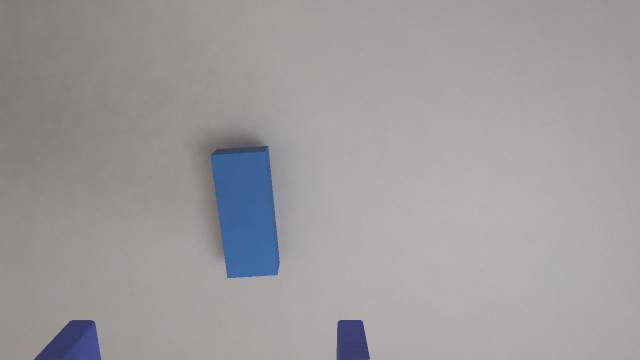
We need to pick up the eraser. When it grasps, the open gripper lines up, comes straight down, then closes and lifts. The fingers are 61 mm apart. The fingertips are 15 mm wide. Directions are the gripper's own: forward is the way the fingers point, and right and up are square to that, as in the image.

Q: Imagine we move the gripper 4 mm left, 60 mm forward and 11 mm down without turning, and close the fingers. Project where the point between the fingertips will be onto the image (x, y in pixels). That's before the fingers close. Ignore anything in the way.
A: (243, 274)

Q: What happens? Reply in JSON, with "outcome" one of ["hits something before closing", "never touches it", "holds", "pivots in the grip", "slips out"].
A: {"outcome": "holds"}

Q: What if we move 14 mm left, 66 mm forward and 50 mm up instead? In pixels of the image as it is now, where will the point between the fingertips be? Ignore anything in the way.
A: (211, 121)
